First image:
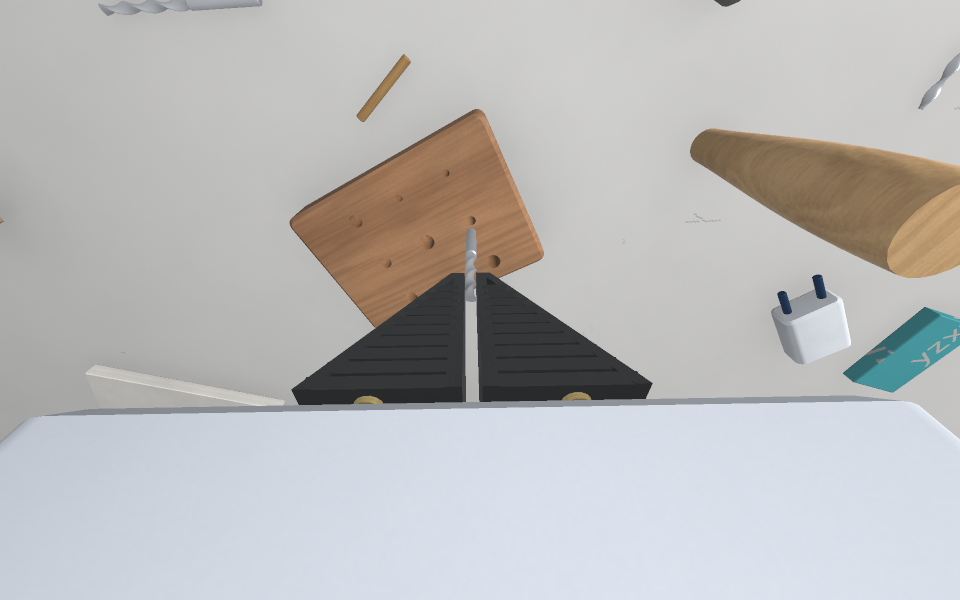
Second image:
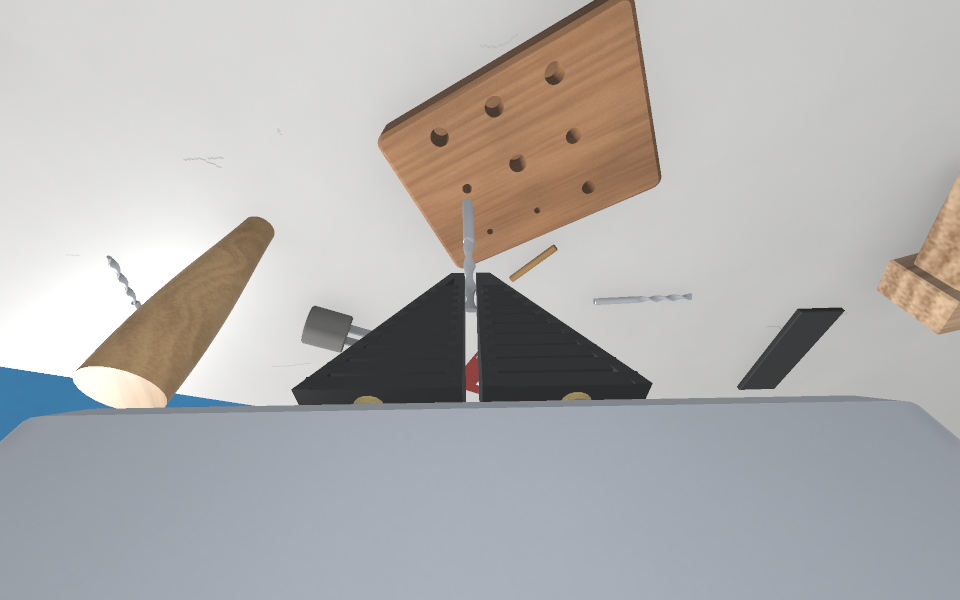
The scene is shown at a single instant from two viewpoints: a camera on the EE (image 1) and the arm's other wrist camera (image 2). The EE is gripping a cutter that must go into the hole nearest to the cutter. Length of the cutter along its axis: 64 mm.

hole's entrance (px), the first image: [471, 220]
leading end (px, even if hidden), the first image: [471, 232]
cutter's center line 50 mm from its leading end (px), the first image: [470, 278]
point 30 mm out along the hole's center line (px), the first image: [471, 246]
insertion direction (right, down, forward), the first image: [-0.01, -0.56, 0.83]
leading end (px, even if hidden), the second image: [467, 203]
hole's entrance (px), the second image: [467, 188]
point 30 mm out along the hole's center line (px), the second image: [467, 219]
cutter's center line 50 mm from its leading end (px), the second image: [470, 279]
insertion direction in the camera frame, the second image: [-0.02, -0.66, 0.75]
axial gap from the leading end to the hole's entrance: 15 mm
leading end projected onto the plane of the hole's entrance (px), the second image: [467, 188]
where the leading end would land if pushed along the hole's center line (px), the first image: [471, 220]

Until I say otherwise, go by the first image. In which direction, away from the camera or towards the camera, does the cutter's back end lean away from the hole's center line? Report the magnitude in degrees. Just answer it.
towards, 4.7 degrees

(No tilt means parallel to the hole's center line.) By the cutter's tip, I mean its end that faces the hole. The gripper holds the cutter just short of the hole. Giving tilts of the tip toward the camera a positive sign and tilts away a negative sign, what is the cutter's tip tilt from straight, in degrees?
-4.7°

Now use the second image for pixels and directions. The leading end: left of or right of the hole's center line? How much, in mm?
0 mm
